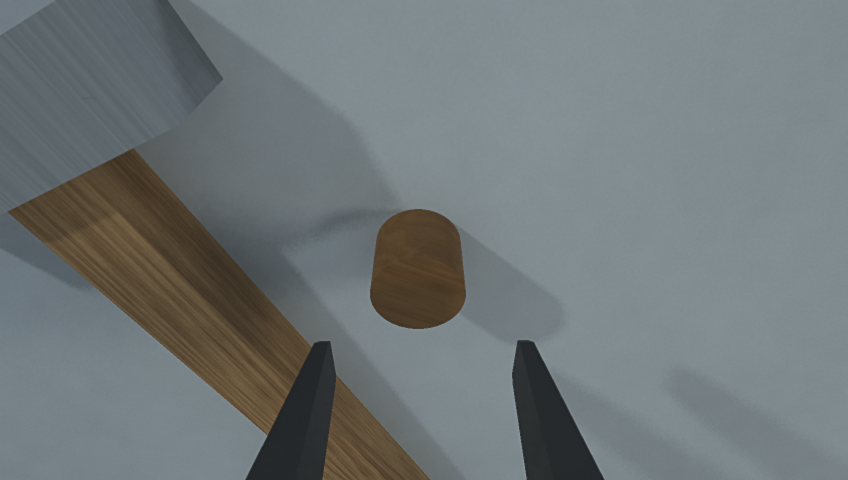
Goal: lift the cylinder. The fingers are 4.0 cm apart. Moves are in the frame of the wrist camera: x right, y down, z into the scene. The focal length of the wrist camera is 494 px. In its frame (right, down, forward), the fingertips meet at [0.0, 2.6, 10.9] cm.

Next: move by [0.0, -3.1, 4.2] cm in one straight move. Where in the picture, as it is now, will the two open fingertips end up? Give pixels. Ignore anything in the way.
[357, 222] and [488, 221]

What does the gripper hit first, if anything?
The table
